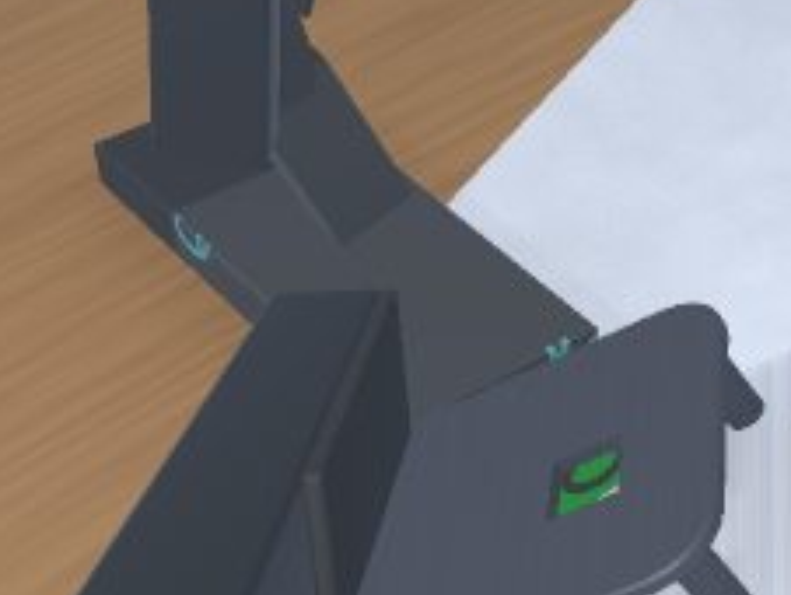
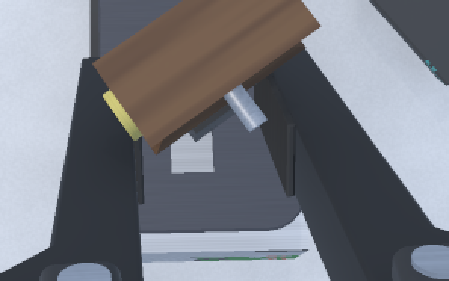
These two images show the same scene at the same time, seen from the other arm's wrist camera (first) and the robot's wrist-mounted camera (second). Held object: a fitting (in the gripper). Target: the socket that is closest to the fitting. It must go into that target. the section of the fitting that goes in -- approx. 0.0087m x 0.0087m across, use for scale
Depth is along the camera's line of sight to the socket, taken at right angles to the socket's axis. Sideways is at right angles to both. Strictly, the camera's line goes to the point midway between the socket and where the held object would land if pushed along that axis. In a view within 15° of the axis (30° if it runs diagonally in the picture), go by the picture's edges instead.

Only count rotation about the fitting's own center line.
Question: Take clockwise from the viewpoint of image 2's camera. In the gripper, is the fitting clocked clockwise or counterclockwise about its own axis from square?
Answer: Counterclockwise
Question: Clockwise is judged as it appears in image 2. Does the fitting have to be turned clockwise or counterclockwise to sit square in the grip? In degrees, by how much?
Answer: 32° clockwise
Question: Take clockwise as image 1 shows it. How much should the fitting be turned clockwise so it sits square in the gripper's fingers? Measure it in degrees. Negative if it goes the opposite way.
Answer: +32
